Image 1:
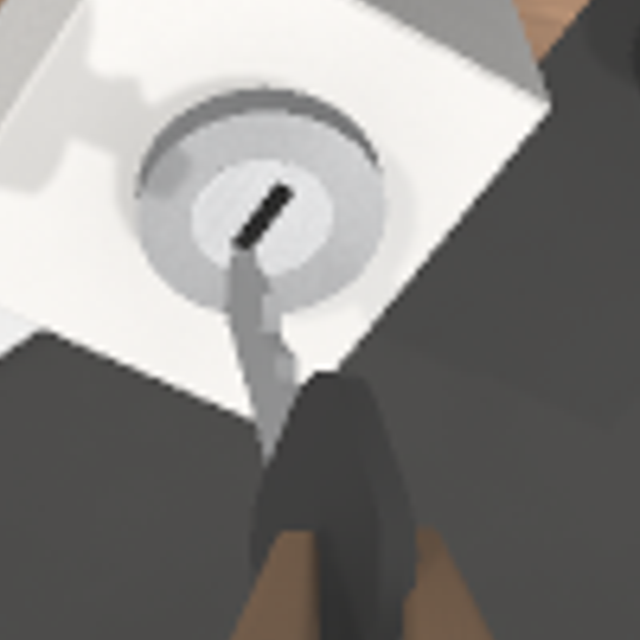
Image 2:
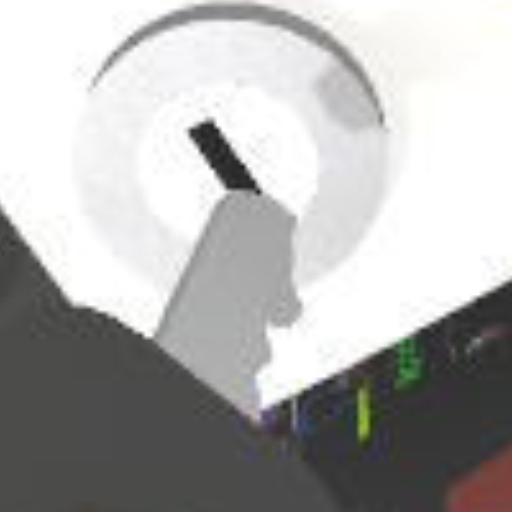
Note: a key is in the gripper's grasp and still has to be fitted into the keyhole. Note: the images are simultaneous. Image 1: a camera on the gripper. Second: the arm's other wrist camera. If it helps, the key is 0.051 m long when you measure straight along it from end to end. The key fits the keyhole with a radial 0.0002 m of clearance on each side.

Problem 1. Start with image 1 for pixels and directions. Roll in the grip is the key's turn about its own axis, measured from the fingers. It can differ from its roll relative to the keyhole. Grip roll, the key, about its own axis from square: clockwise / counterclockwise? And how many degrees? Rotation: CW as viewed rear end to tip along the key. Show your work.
Across its tip, its midline runs from [231, 257] to [250, 259]
Square in the fingers, that would run from [231, 260] to [251, 256]
So it's rolled about 19° clockwise
Final answer: Clockwise, 19 degrees

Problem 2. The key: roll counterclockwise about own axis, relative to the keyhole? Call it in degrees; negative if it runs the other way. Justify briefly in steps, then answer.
Across its tip, its midline runs from [231, 257] to [250, 259]
Matched to the keyhole, that would run from [232, 255] to [249, 261]
So it's rolled about 17° counterclockwise
Final answer: 17

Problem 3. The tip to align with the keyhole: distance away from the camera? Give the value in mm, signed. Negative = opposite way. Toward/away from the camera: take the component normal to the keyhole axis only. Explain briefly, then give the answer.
Image 1: tip at [241, 258], keyhole at [262, 218]
Image 2: tip at [276, 215], keyhole at [228, 167]
Let g be the gap along the axis, d the offset away from image 1's camera, and s the offset to the right in image 1
s ≈ -2.6 mm
In image 1 it looks 3.7 mm out along the axis: 0.58 g + 0.82 d + 0.01 s = 3.7
In image 2 it looks 4.1 mm across the axis (right is positive): -0.98 d - 0.21 s = 4.1
Solving: g = 11.6 mm, d = -3.6 mm
Final answer: 3.6

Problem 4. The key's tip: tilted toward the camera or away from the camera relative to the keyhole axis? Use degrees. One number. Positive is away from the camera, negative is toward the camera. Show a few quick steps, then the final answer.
Tip at [241, 258]
30 mm back along its center line: [306, 484]
If it were straight, that would be at [261, 463]
The difference has a component of 28.7 px away from the camera
At about 8.34 px/mm, that's 28.7 / 8.34 = 3.4 mm
Its rear end leans asin(3.4 / 30) = 7° that way, so its tip points toward the camera
Final answer: -7

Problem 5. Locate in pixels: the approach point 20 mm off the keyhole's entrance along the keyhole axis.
[275, 337]

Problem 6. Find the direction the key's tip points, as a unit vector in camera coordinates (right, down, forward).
[-0.25, -0.66, 0.71]

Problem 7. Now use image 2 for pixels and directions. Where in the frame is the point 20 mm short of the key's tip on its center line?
[217, 363]

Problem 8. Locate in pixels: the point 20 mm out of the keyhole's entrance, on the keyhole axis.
[211, 277]

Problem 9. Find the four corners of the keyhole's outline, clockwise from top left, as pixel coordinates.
[185, 130], [210, 116], [272, 204], [246, 218]

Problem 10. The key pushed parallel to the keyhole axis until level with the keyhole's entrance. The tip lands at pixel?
[280, 156]

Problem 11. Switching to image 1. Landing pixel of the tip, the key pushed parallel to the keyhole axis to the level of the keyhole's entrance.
[234, 192]

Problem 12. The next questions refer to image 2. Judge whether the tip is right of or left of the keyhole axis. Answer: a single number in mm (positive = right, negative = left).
4.2

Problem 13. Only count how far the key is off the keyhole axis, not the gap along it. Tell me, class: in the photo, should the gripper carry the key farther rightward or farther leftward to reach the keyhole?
It should carry it farther leftward.
